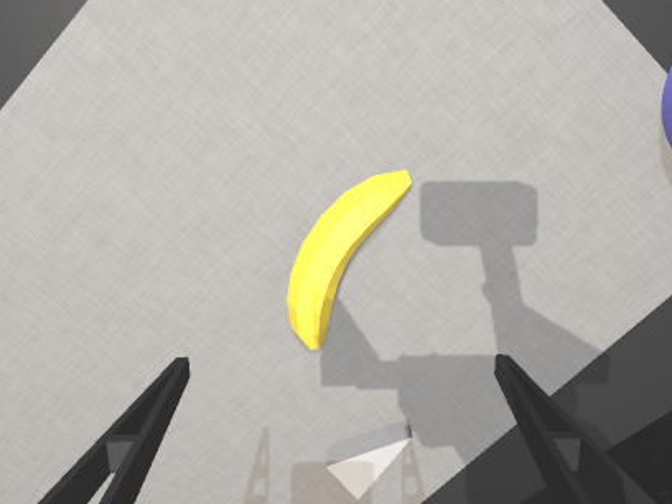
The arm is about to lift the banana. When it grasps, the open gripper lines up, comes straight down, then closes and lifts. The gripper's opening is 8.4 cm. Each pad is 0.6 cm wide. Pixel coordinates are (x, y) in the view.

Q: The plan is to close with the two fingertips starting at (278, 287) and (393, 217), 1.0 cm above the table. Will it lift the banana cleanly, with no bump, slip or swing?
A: Yes
